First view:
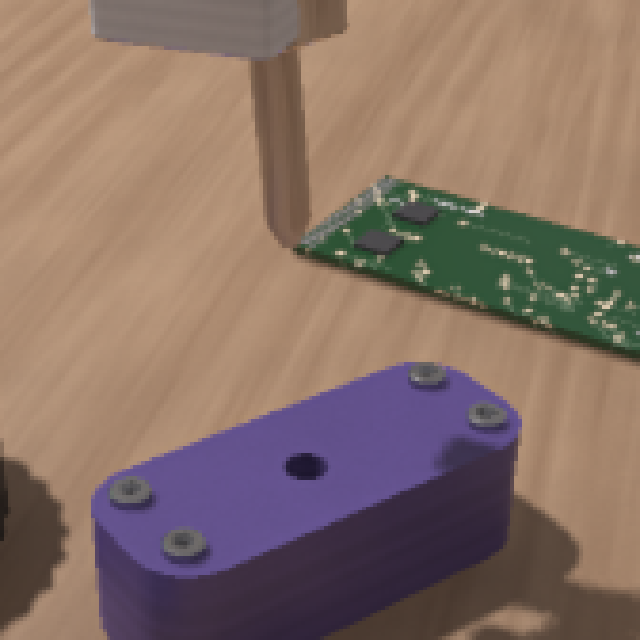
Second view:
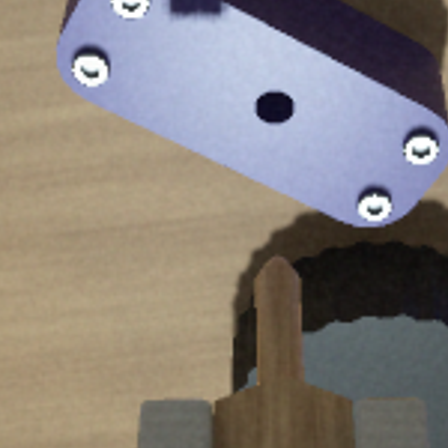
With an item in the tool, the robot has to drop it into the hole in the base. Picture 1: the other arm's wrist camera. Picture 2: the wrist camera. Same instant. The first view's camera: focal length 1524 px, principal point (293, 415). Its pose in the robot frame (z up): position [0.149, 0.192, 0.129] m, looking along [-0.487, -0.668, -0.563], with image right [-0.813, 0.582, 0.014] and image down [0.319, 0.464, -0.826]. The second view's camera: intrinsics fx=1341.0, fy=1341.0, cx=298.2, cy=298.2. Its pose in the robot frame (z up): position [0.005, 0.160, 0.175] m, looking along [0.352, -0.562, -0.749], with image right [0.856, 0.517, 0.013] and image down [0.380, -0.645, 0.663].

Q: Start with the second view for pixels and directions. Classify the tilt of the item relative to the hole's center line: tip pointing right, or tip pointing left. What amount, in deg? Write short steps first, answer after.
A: Tip at (277, 262)
20 mm back along its center line: (281, 387)
If it were straight, that would be at (277, 376)
The difference has a component of 3.8 px right
At about 8.89 px/mm, that's 3.8 / 8.89 = 0.4 mm
Its rear end leans asin(0.4 / 20) = 1° that way, so its tip points left
So: Left, 1°
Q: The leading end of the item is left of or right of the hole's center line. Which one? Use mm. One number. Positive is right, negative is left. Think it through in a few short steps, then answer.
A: Tip at (277, 262), hole at (274, 107)
Gap along the axis ≈ 30.5 mm
Pushed straight in, it lands at (276, 122)
Its miss has a component of 2.0 px right
Scale that way ≈ 7.16 px/mm
Offset = 2.0 / 7.16 = 0.3 mm
So: 0.3
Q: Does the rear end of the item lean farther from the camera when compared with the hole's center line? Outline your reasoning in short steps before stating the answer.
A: Tip at (277, 262)
20 mm back along its center line: (281, 387)
If it were straight, that would be at (277, 376)
The difference has a component of 11.0 px farther from the camera
At about 6.29 px/mm, that's 11.0 / 6.29 = 1.7 mm
Its rear end leans asin(1.7 / 20) = 5° that way, so its tip points closer to the camera
So: Yes
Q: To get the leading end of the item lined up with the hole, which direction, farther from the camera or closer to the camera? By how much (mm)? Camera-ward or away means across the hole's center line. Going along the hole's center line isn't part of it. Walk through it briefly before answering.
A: The second view: tip at (277, 262), hole at (274, 107)
The first view: tip at (290, 243), hole at (305, 466)
Let g be the gap along the axis, d the offset away from the second view's camera, and s the offset to the right in the second view
s ≈ 0.3 mm
In the second view it looks 18.8 mm out along the axis: 0.55 g + 0.83 d = 18.8
In the first view it looks 25.0 mm out along the axis: 0.81 g + 0.23 d - 0.54 s = 25.0
Solving: g = 30.3 mm, d = 2.5 mm
So: Closer, 2.5 mm
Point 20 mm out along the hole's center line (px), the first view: (309, 327)
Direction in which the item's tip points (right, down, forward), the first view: [0.07, 0.83, 0.55]
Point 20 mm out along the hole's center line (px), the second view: (274, 194)
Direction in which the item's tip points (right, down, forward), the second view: [-0.03, -0.73, 0.69]
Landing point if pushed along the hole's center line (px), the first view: (286, 463)
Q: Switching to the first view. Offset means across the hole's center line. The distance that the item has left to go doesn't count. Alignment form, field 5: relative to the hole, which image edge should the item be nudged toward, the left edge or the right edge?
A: Right edge
